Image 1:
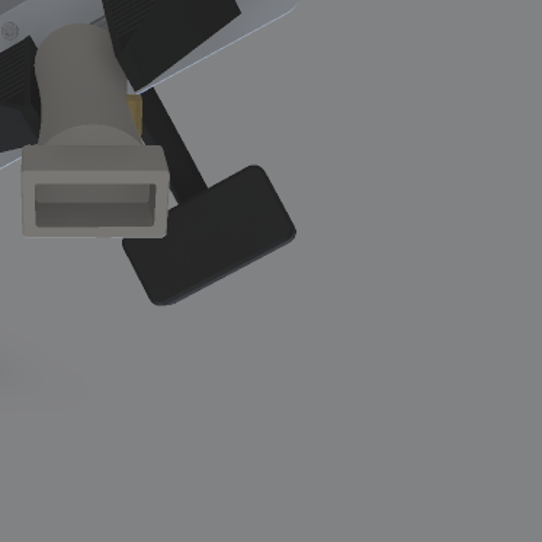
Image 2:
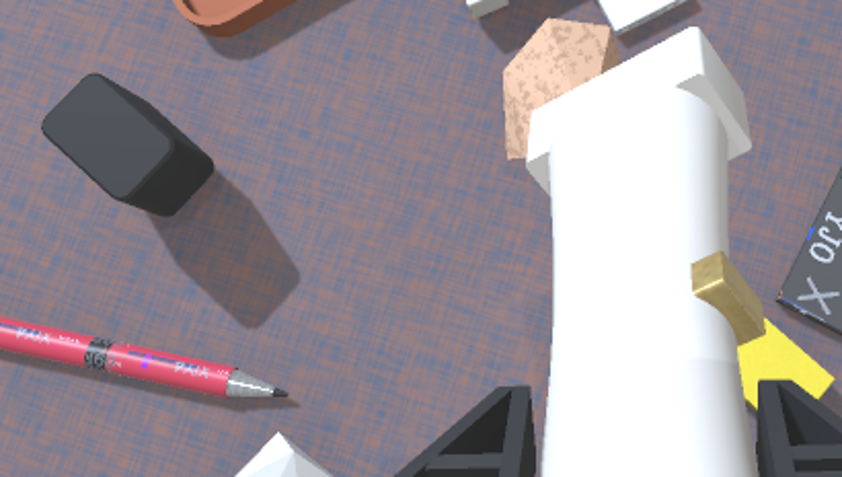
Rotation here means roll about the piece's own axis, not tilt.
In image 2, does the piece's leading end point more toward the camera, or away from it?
Away
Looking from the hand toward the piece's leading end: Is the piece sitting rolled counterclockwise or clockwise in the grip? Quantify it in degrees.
Counterclockwise, 30.3°
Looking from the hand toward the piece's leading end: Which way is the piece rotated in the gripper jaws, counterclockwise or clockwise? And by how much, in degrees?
Counterclockwise, 30.3°
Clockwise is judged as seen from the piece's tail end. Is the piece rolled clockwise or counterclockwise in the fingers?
Counterclockwise
